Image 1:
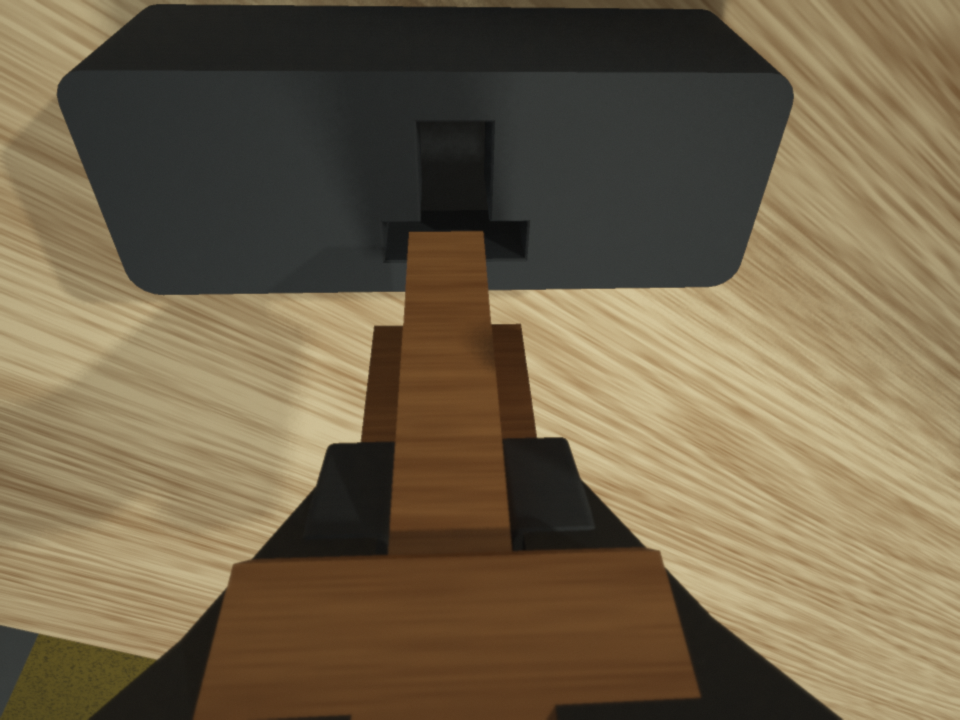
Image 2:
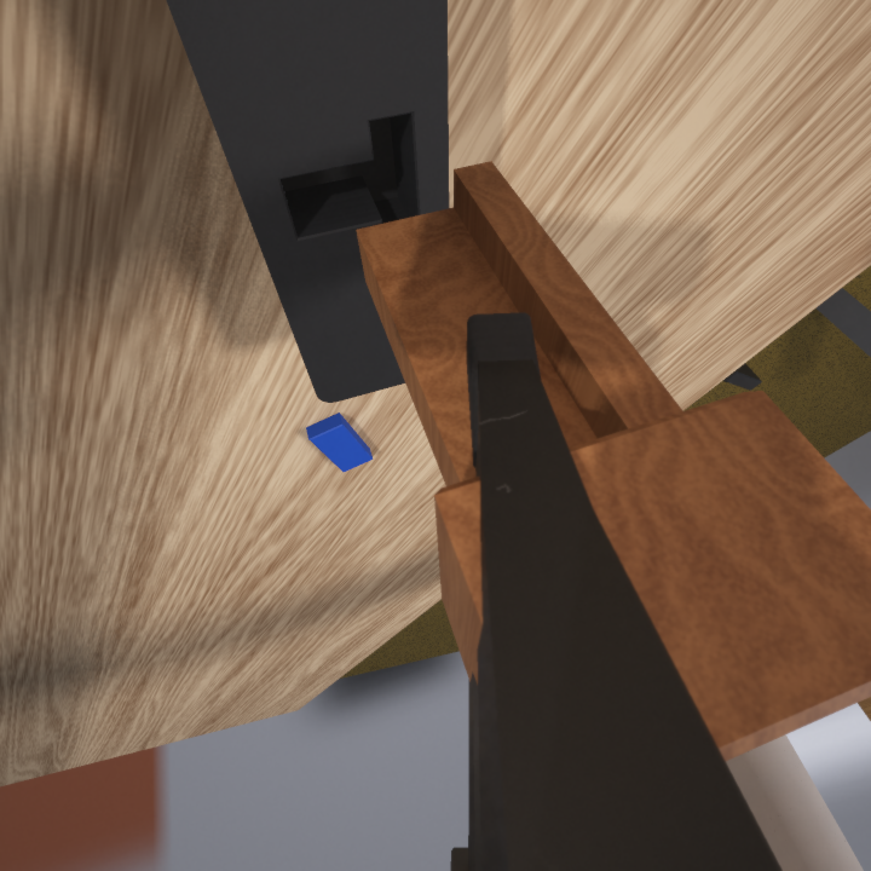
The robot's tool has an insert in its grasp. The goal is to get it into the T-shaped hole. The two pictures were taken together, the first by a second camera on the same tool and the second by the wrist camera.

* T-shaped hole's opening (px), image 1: (454, 196)
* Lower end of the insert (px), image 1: (447, 294)
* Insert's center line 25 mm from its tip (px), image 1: (448, 392)
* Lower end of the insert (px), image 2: (423, 238)
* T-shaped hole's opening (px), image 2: (354, 197)
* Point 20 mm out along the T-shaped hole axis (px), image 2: (377, 252)
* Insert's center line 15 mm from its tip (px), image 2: (448, 284)
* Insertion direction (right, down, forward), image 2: [-0.31, -0.79, 0.53]
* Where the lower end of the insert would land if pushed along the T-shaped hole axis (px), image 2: (401, 195)
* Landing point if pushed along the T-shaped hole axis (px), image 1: (446, 244)

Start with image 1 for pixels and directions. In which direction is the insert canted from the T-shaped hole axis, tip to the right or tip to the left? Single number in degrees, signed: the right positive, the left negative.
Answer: 0

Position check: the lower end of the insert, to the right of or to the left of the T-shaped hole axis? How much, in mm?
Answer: 2 mm left

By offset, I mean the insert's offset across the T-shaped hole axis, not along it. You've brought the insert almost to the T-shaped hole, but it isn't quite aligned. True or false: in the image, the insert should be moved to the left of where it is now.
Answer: False

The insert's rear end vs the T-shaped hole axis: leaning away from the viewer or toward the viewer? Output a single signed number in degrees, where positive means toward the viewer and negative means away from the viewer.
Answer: 0

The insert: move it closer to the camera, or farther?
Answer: Closer

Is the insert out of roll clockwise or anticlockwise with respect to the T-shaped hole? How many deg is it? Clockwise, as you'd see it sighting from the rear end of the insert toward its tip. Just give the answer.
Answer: 0°

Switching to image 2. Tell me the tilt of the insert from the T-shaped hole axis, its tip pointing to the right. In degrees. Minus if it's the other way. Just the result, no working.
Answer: 0

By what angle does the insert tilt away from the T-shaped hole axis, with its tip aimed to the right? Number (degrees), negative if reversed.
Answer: 0
